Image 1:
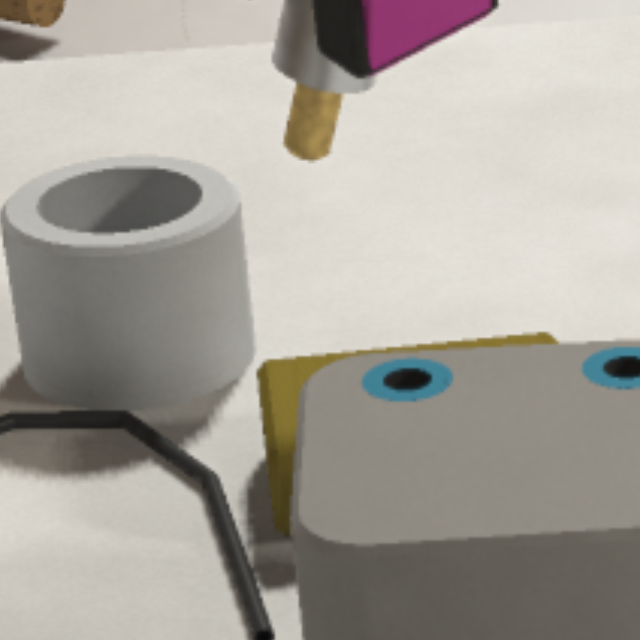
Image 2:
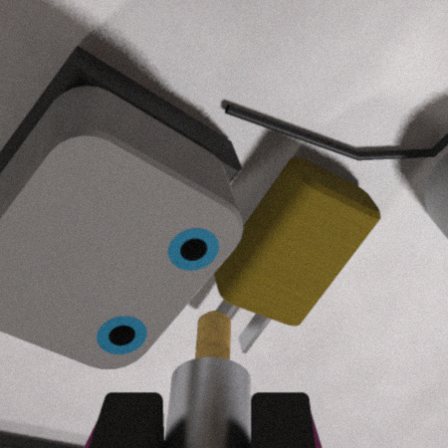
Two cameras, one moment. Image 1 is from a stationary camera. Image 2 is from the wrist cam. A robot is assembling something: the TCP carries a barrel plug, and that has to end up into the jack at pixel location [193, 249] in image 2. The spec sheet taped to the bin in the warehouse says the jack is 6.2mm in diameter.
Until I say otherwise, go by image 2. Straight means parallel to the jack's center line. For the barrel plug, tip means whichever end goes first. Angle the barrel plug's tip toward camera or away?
away

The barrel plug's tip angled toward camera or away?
toward

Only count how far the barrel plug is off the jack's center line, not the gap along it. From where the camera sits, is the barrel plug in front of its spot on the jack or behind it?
in front

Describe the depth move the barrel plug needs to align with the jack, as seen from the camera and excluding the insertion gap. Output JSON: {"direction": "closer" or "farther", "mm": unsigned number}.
{"direction": "farther", "mm": 12.9}

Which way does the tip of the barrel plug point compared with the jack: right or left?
Right

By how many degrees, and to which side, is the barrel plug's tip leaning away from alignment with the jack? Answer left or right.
14 degrees, right

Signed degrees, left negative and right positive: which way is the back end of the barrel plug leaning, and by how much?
-14°
